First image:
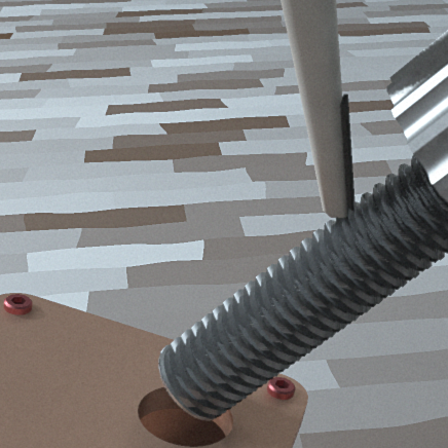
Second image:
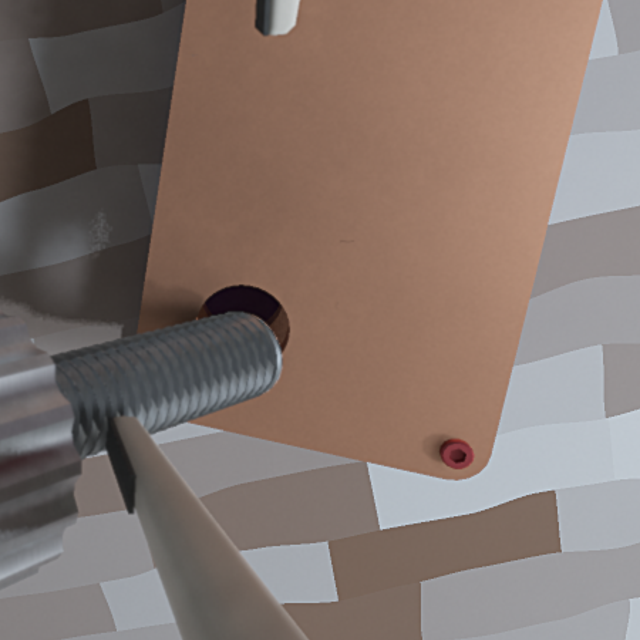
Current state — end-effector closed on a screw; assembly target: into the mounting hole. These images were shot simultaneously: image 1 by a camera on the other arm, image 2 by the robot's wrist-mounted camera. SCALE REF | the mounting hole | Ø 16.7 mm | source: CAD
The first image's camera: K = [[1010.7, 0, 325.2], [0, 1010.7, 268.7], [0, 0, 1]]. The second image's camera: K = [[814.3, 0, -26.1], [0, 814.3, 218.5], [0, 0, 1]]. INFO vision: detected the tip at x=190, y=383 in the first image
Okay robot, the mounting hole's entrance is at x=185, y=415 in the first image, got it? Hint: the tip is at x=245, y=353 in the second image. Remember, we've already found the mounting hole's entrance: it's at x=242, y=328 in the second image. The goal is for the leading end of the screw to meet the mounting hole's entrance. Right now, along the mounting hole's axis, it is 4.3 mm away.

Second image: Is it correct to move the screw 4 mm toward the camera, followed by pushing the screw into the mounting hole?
Not yet. Tilt the screw's tail end 34° right and 5° away from the camera, pivoting on its tip. Then make that move, and guide it straight in.

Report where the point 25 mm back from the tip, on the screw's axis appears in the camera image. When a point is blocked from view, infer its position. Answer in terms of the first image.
x=293, y=307

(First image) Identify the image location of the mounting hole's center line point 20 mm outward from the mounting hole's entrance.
x=206, y=320

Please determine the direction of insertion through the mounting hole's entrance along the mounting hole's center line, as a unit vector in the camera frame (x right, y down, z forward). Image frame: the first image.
[-0.23, 0.85, 0.47]

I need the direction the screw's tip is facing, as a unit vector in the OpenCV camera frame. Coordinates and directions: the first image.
[-0.74, 0.55, 0.39]

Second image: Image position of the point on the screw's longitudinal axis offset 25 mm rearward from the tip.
x=156, y=379

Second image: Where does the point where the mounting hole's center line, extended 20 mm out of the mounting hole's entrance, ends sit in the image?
x=243, y=362

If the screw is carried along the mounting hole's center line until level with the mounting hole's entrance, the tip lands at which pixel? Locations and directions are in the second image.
x=245, y=346

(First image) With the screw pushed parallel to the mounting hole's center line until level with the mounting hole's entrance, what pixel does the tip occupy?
x=186, y=402
